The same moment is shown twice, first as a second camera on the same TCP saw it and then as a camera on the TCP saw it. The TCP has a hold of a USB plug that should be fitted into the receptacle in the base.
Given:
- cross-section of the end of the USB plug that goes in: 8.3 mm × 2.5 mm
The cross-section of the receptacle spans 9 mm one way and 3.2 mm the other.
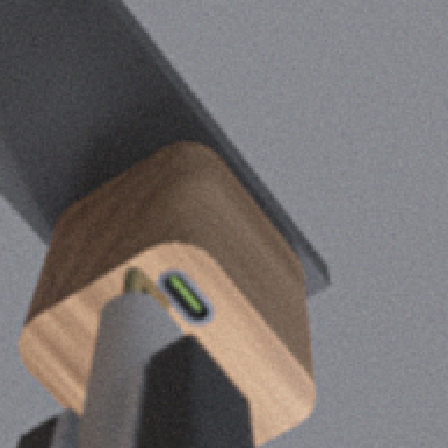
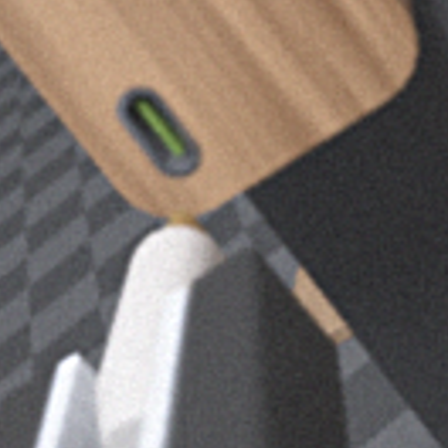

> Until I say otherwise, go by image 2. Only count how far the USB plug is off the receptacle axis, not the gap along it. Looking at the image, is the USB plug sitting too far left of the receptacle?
No
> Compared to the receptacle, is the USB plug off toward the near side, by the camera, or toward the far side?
Toward the far side, 6.3 mm.
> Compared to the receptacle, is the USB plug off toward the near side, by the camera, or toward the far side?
Toward the far side, 6.3 mm.
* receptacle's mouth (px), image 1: x=186, y=297
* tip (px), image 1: x=147, y=287
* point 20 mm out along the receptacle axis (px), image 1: x=177, y=400
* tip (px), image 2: x=200, y=244
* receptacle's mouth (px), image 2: x=159, y=132
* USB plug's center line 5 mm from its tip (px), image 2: x=195, y=272
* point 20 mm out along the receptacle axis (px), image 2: x=129, y=249
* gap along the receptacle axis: 7.5 mm
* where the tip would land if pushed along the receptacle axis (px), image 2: x=207, y=201
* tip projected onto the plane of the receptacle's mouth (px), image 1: x=152, y=254
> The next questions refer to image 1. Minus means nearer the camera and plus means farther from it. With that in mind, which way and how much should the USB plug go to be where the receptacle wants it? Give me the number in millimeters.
+6.8 mm
